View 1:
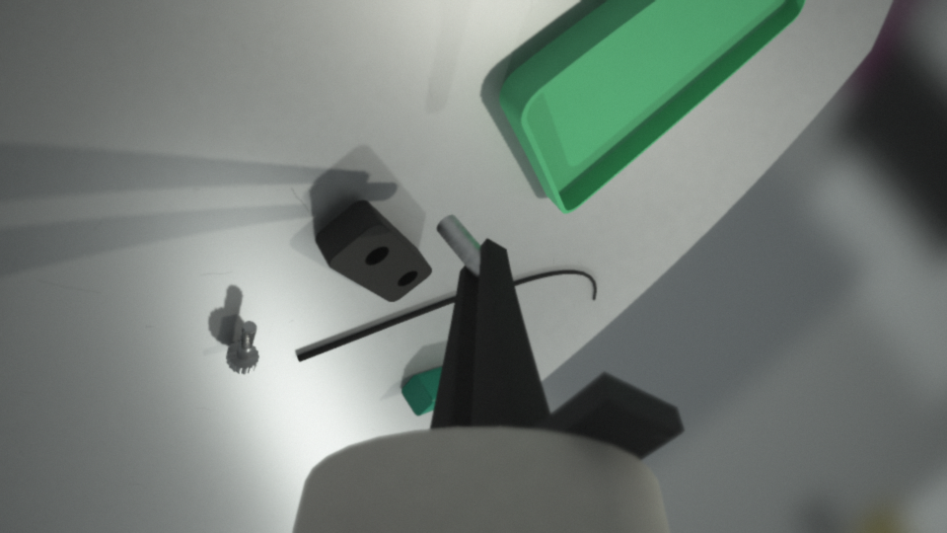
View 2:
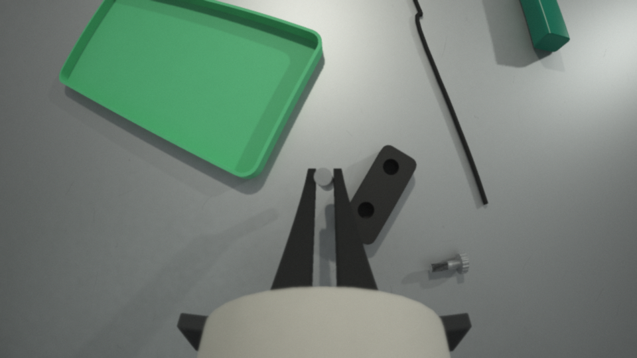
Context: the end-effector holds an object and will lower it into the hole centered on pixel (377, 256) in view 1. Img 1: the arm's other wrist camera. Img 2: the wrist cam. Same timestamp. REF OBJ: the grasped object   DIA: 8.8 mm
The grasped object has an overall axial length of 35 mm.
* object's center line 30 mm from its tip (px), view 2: (323, 177)
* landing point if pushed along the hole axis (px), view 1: (436, 211)
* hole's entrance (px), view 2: (366, 210)
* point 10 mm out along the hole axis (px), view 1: (389, 275)
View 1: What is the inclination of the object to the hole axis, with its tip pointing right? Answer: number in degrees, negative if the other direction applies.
-2
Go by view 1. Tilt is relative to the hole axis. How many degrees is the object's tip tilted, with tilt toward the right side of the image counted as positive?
-2°
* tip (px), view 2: (327, 183)
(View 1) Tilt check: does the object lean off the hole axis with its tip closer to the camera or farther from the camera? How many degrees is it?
farther, 2°
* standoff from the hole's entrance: 6.8 mm
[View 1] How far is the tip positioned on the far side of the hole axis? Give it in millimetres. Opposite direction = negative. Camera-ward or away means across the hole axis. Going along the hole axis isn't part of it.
-1.4
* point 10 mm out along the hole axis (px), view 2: (367, 209)
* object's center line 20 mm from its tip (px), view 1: (478, 261)
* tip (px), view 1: (446, 223)
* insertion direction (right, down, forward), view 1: [-0.56, -0.73, 0.39]
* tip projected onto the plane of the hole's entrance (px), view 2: (327, 184)
